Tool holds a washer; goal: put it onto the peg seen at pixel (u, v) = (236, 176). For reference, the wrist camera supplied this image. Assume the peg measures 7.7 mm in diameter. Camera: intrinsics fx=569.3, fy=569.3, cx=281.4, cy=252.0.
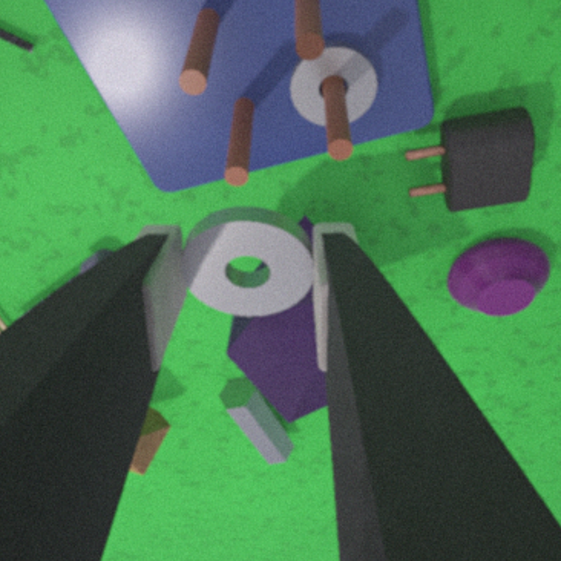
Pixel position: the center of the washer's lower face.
[249, 255]
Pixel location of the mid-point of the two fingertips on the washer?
[248, 260]
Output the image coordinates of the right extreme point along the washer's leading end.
[312, 262]
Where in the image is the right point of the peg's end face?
[248, 178]
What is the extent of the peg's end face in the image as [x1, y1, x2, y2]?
[224, 166, 248, 186]
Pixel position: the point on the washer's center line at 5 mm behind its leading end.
[247, 270]
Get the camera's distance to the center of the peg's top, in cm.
18.6 cm
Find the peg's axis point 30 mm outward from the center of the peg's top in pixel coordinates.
[229, 240]
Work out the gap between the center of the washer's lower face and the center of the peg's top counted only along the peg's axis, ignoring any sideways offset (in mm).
51.9 mm
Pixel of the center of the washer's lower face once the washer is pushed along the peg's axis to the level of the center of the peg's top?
[257, 135]
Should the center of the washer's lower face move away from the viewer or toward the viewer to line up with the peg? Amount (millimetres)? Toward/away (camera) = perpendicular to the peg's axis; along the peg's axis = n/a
away, 16.1 mm
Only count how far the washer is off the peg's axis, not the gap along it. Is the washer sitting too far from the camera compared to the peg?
No
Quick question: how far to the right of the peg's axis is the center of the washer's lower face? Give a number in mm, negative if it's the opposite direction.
5.4
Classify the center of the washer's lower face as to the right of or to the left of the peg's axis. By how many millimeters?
right, 5.4 mm
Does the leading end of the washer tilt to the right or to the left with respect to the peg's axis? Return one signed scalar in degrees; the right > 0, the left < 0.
0
